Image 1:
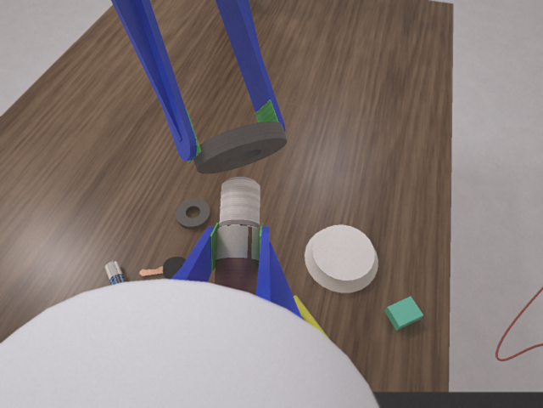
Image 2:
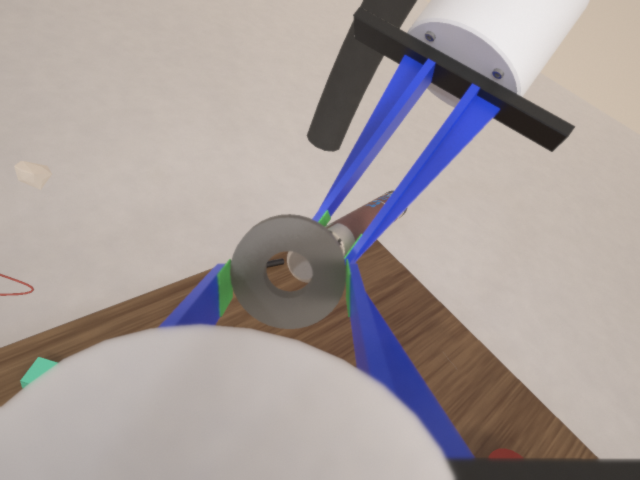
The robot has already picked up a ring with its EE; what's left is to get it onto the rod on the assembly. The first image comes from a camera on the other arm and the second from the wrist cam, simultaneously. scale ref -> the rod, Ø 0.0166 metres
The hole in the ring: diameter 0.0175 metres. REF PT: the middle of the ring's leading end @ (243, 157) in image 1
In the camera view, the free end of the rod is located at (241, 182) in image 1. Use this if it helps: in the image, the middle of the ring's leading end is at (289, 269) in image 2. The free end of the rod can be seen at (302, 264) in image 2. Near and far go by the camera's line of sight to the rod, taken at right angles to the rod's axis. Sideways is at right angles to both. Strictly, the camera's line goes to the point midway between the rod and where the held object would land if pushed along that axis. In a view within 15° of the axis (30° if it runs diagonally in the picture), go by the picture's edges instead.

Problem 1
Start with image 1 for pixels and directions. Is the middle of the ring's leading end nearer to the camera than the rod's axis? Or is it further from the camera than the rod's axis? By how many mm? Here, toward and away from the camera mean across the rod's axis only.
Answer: 2 mm nearer
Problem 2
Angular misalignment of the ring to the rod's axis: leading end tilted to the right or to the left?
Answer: Right
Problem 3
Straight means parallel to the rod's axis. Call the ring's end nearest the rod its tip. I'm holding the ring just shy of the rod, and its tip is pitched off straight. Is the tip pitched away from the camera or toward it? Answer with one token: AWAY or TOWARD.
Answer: AWAY
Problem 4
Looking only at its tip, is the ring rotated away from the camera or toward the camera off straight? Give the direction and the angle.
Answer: Away from the camera, 13°
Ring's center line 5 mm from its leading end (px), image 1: (239, 146)
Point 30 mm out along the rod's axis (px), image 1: (243, 121)
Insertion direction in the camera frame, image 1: [-0.01, 0.94, -0.33]
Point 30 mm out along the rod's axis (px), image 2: (261, 291)
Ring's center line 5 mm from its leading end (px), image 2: (288, 273)
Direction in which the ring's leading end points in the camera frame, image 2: [0.01, -0.23, 0.97]
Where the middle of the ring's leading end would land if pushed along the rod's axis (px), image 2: (303, 260)
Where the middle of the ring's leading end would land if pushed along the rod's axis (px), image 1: (242, 180)
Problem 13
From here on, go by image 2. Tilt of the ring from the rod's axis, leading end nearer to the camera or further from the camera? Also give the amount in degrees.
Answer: 22 degrees further
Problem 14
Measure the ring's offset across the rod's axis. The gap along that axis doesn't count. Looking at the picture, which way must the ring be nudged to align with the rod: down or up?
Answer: Down
